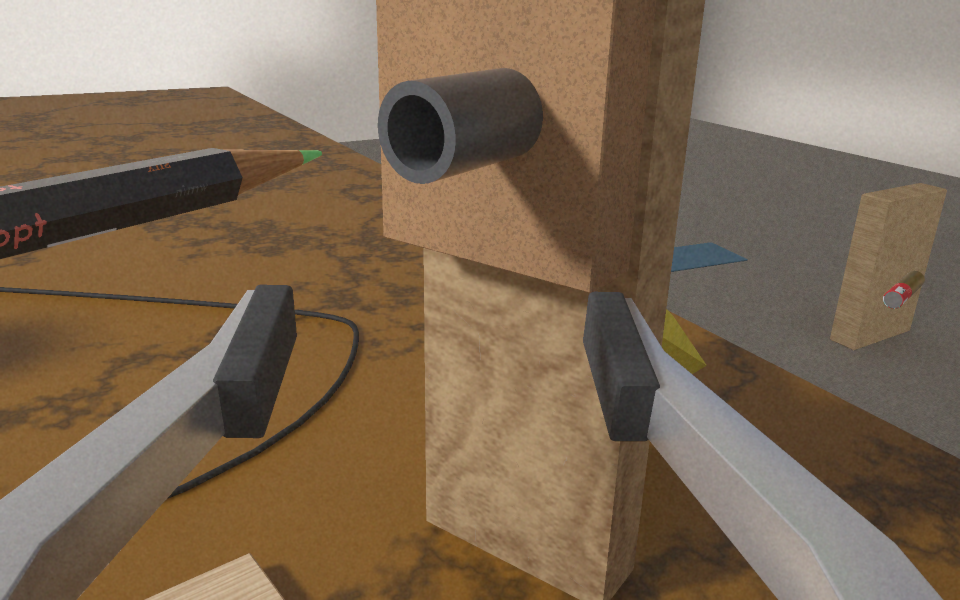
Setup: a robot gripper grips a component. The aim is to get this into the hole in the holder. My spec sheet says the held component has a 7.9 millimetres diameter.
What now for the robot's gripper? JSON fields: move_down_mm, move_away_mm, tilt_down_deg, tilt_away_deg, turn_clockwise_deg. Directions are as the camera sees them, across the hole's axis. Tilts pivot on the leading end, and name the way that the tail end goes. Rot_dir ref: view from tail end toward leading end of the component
{"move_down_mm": 0.1, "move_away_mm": 0.7, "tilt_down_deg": 0, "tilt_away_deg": 0, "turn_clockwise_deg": 0}
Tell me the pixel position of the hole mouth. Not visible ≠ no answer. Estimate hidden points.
(415, 133)
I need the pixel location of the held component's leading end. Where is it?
(320, 153)
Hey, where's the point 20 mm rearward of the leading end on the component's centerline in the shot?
(211, 176)
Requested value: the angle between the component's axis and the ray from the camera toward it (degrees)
49
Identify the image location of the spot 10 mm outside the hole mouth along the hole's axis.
(377, 141)
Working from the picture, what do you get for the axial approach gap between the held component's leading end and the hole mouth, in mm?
23.7
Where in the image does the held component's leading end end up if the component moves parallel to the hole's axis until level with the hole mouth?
(418, 132)
